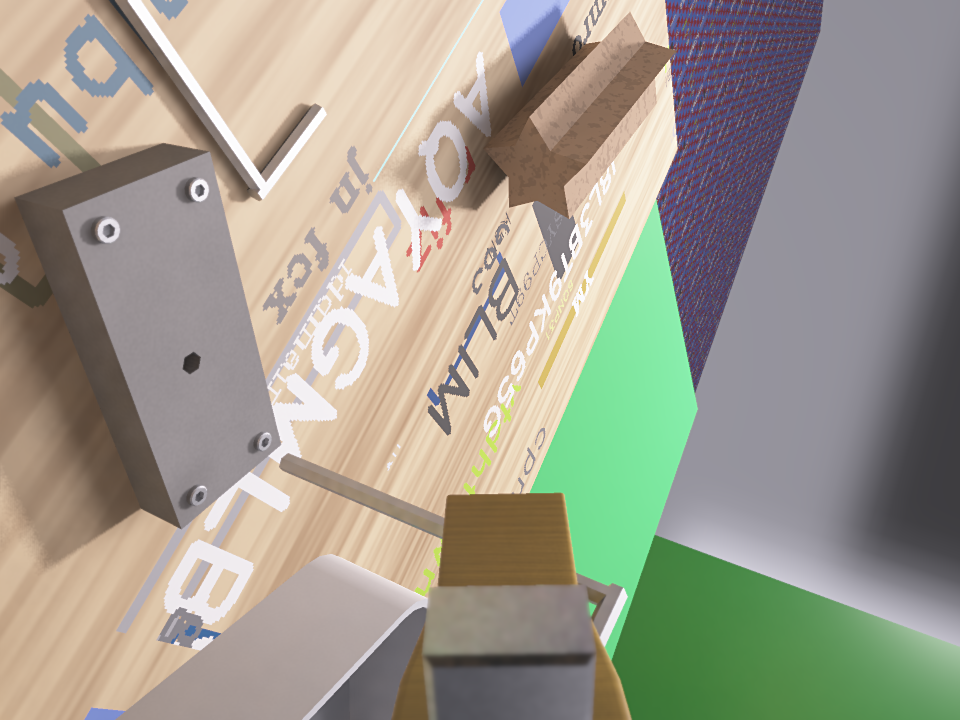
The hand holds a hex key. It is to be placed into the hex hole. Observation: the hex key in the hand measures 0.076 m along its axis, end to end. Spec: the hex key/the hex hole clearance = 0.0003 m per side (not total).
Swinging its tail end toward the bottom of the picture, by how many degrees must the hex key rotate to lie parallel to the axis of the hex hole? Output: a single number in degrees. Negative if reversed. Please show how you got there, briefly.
Tip at (284, 461)
50 mm back along its center line: (492, 549)
If it were straight, that would be at (488, 546)
The difference has a component of 2.0 px toward the bottom of the picture
At about 5.5 px/mm, that's 2.0 / 5.5 = 0.4 mm
Its tail end leans asin(0.4 / 50) = 0° that way
Answer: 0
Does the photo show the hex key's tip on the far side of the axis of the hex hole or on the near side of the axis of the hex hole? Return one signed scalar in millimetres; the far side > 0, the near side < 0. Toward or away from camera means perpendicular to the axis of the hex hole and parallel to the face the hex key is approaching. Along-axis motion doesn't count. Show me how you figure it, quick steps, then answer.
Tip at (284, 461), hex hole at (191, 363)
Gap along the axis ≈ 14.8 mm
Pushed straight in, it lands at (234, 440)
Its miss has a component of 71.2 px to the far side
Scale that way ≈ 3.38 px/mm
Offset = 71.2 / 3.38 = 21.1 mm
Answer: +21.1
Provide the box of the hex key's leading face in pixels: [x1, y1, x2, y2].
[278, 452, 290, 470]
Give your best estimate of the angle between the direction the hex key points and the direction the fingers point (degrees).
63°
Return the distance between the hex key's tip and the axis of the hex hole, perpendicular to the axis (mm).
24.1 mm
